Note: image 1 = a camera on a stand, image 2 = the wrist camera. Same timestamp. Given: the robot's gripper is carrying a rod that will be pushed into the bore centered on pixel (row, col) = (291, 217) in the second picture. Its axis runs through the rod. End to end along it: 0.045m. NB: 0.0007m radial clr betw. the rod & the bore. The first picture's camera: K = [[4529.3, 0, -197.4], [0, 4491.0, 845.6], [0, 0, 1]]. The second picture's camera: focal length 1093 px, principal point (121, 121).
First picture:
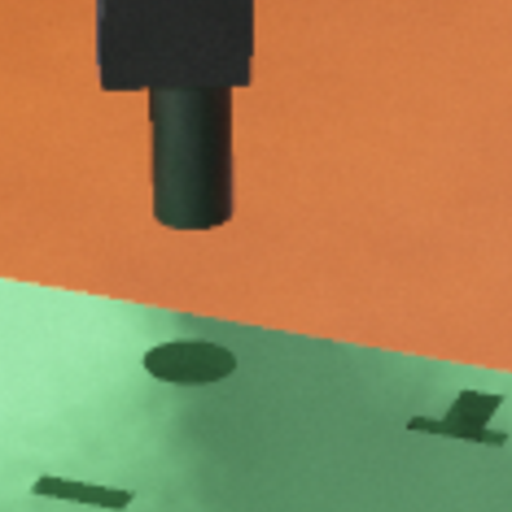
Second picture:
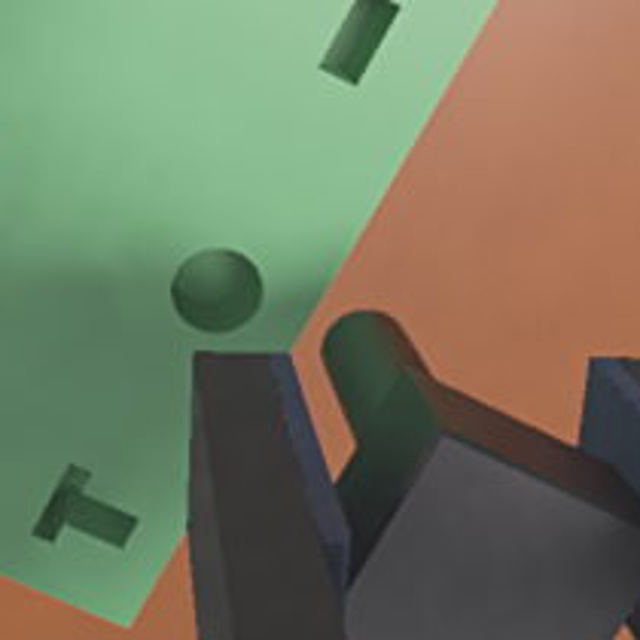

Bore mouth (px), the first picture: (189, 362)
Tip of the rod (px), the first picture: (193, 212)
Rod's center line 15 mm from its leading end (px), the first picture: (190, 104)
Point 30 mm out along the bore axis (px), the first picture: (194, 144)
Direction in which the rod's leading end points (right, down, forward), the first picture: [0.08, 0.82, 0.57]
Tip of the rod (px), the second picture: (364, 350)
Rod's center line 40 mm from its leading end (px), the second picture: (471, 557)
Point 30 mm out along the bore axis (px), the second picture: (243, 412)
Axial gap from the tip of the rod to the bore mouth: 12.9 mm
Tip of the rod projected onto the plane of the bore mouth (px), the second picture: (342, 304)
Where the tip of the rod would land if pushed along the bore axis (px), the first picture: (191, 303)

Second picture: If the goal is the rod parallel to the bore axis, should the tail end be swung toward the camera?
No

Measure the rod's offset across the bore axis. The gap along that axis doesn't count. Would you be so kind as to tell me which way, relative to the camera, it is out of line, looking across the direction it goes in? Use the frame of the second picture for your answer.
Away from the camera

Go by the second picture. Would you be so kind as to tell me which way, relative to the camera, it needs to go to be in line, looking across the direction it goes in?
Toward the camera

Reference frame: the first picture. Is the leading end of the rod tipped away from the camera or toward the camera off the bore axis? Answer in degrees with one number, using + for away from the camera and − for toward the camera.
+1
